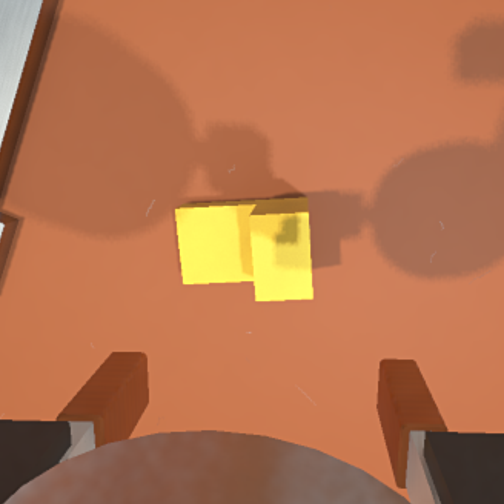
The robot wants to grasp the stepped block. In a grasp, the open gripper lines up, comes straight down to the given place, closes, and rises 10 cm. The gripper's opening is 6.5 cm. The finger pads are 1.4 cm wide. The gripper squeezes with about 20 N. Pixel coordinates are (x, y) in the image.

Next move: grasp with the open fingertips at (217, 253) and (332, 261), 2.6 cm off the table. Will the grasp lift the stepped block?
Yes
